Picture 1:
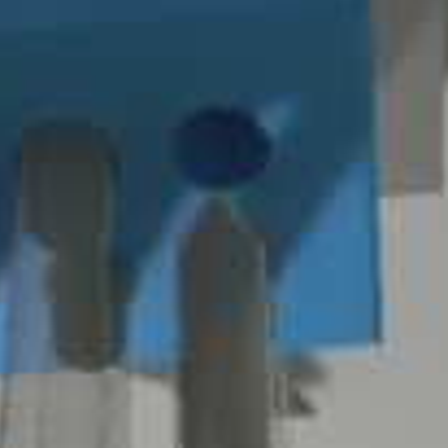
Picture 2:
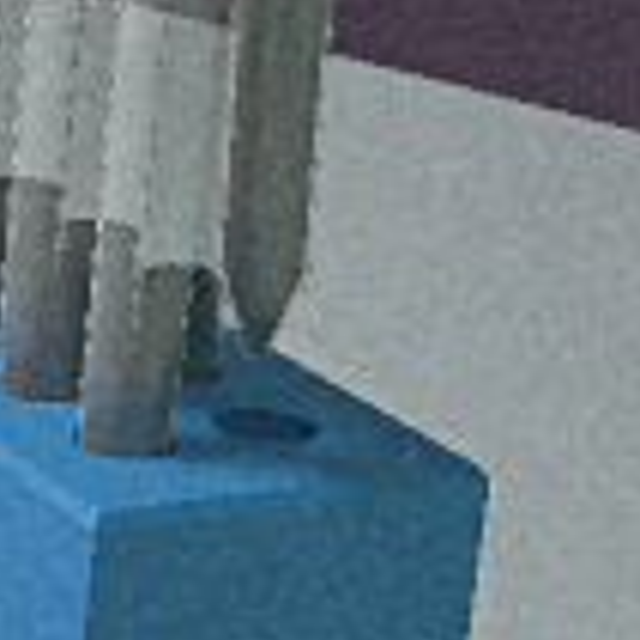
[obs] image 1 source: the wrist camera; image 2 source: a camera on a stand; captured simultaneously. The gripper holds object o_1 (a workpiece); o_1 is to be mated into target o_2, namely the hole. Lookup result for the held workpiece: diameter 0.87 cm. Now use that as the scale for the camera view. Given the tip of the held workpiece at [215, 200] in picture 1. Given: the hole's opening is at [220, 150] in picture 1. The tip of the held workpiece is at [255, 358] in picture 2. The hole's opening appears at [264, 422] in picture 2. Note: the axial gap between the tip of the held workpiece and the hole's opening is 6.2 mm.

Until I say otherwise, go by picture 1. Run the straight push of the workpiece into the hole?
Not yet. Swing the workpiece's rear end 2 deg towards the camera, pivoting on its leading end. Move the workpiece 0.7 mm right and 1.3 mm towards the camera. Then slide it straight in.
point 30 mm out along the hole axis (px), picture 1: [230, 356]
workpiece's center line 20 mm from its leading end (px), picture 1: [221, 344]
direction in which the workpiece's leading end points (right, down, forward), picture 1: [-0.07, -0.75, 0.66]
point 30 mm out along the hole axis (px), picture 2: [300, 107]
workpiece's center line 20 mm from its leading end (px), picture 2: [272, 147]
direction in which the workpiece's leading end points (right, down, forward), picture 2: [-0.01, 0.95, 0.32]
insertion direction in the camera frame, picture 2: [-0.05, 0.95, 0.31]
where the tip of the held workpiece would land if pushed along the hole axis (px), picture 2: [248, 421]
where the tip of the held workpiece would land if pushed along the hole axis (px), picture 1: [214, 162]
